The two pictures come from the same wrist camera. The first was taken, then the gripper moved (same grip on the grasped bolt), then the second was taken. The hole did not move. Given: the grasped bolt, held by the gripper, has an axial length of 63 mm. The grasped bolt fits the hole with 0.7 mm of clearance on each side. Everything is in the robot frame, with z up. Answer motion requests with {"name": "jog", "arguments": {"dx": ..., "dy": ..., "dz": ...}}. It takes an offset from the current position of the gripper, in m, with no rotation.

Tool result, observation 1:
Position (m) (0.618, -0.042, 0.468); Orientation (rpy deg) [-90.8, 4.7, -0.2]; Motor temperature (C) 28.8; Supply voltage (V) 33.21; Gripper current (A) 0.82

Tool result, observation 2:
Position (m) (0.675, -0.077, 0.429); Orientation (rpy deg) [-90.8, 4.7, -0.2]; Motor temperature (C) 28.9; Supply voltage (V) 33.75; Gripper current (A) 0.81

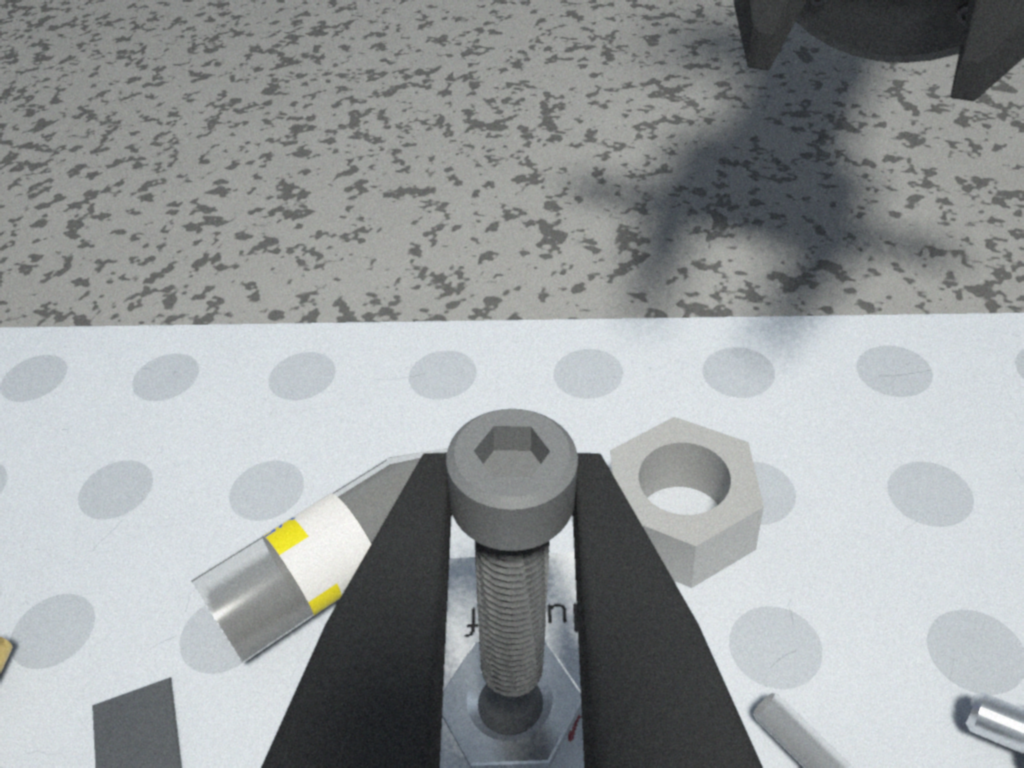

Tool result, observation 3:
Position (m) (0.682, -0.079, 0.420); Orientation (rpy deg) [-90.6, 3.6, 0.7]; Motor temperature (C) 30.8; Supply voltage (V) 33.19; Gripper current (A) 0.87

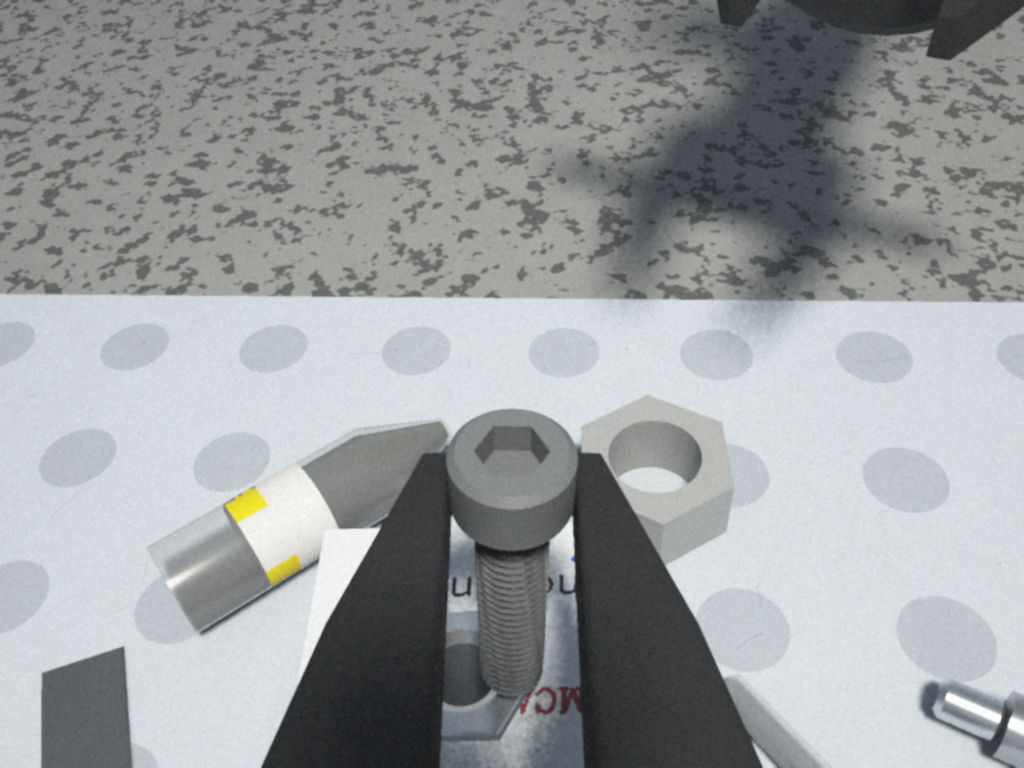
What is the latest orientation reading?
[-90.6, 3.6, 0.7]
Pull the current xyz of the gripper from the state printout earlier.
(0.682, -0.079, 0.420)
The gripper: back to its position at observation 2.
{"name": "jog", "arguments": {"dx": -0.007, "dy": 0.002, "dz": 0.009}}
